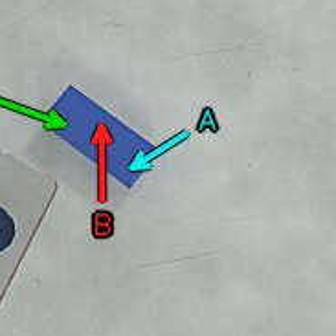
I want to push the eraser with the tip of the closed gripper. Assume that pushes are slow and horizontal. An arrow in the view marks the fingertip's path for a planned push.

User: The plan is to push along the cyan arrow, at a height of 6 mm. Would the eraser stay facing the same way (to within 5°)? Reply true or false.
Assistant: false
